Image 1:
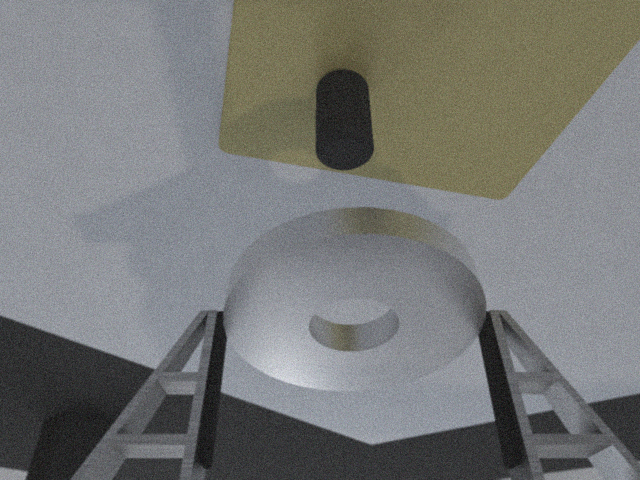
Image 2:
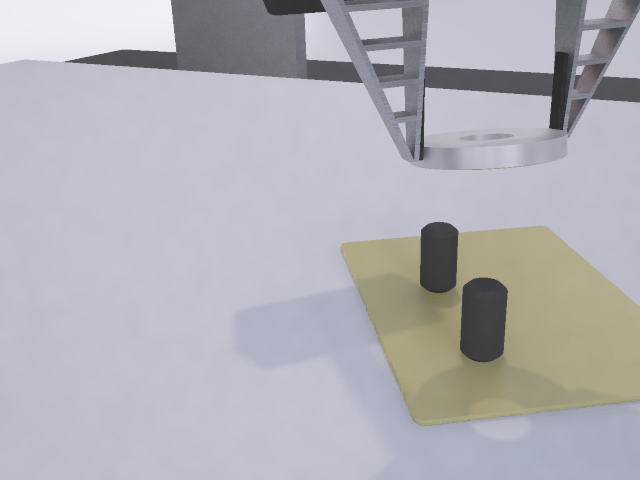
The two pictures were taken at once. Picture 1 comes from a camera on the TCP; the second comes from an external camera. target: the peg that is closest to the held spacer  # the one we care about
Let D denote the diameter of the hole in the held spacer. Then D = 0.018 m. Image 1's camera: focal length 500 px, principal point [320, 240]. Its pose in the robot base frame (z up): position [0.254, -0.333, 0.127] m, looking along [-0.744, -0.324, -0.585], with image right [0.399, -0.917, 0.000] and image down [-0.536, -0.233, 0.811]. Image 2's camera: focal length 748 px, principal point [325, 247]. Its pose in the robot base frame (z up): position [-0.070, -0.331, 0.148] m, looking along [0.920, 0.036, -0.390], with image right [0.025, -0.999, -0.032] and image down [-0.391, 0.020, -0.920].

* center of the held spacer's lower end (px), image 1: [351, 299]
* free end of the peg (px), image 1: [344, 155]
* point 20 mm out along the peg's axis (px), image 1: [347, 213]
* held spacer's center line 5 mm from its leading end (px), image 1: [353, 318]
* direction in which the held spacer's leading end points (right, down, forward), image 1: [-0.01, -0.70, 0.71]
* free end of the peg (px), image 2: [485, 284]
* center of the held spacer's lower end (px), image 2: [486, 157]
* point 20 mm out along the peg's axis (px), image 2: [488, 232]
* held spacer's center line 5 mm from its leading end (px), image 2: [486, 142]
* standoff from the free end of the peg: 45.5 mm
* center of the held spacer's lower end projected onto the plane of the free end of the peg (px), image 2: [480, 280]
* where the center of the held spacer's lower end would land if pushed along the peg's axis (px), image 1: [345, 146]

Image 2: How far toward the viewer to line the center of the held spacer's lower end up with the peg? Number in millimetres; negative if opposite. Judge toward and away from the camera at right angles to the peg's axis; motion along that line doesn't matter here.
2.7

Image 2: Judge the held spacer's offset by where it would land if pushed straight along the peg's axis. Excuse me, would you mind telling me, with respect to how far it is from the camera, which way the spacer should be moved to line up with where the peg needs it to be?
Nearer the camera

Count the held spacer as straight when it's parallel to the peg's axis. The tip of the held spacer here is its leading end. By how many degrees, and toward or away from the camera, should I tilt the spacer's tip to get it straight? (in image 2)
8 degrees, away from the camera.

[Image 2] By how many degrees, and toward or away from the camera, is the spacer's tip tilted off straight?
8 degrees, toward the camera.

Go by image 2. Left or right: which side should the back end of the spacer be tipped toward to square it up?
Right

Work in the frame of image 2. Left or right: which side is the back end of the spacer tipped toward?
Left

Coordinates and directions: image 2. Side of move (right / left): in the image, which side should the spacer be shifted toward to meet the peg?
Right

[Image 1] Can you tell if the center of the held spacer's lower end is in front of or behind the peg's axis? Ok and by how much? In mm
3.3 mm in front

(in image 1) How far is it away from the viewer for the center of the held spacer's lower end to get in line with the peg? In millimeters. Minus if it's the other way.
3.3

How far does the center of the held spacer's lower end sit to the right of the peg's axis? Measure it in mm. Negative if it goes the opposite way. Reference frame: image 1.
0.3

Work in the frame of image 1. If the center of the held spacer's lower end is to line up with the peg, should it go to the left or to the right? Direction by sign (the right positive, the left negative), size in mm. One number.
-0.3
